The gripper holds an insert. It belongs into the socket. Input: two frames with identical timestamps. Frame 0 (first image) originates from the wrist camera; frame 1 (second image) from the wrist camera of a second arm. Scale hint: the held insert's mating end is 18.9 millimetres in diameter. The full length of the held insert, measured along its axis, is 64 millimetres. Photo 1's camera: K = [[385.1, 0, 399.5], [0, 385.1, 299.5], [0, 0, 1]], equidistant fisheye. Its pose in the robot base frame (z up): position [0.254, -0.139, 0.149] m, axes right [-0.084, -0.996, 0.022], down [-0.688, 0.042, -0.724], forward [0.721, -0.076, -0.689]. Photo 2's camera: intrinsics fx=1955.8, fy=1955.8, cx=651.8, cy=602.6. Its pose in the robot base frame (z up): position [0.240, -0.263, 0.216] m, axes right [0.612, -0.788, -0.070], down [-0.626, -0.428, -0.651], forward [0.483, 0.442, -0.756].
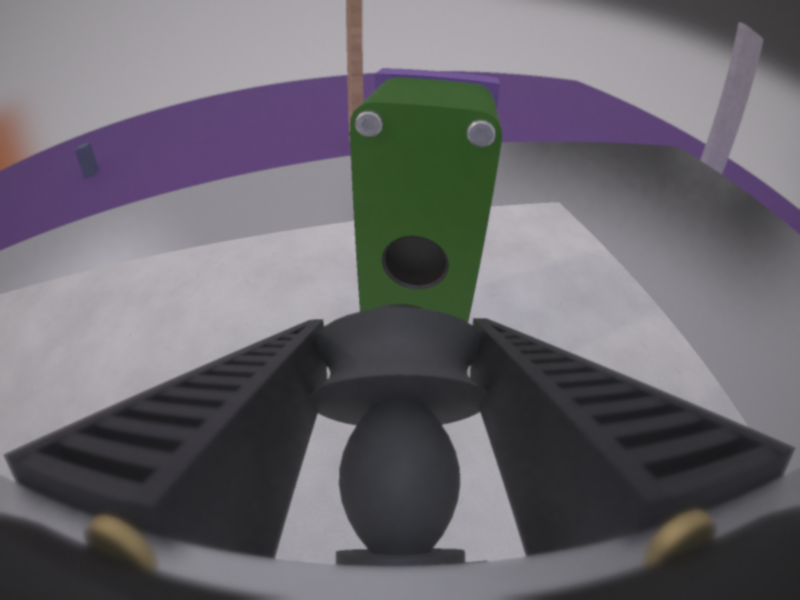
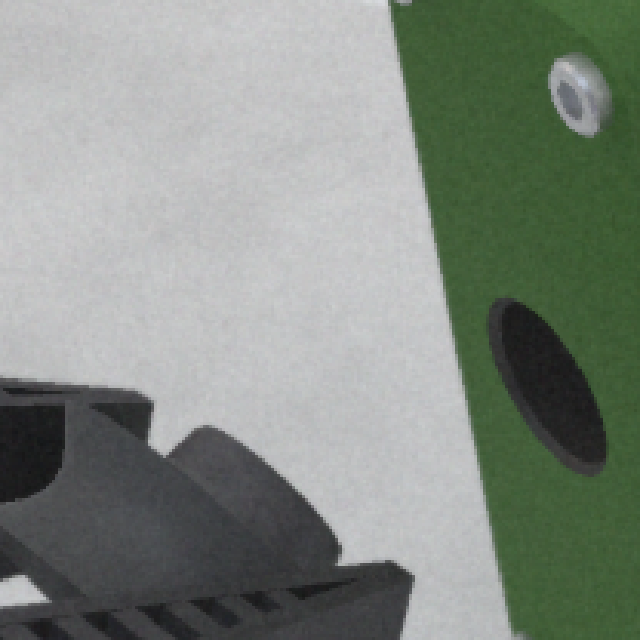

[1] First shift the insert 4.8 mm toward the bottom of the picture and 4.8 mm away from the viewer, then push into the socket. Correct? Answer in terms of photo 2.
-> Not yet. Tilt the insert's tail end 16 degrees toward the top of the picture and 3 degrees toward the viewer, pivoting on its tip. Then make that move, and guide it straight in.
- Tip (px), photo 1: x=398, y=323
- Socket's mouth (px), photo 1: x=414, y=264
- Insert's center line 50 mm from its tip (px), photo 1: x=400, y=544
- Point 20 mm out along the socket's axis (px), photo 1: x=405, y=308
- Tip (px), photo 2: x=272, y=490
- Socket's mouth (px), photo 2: x=546, y=388
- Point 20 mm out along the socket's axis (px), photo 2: x=389, y=479
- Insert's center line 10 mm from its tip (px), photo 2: x=201, y=564
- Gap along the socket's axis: 32.2 mm
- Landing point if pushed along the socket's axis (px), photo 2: x=538, y=339
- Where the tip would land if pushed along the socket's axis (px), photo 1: x=415, y=246
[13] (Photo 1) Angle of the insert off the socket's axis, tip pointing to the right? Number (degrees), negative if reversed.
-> -11
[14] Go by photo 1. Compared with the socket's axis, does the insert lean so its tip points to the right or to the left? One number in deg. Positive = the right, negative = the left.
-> -11
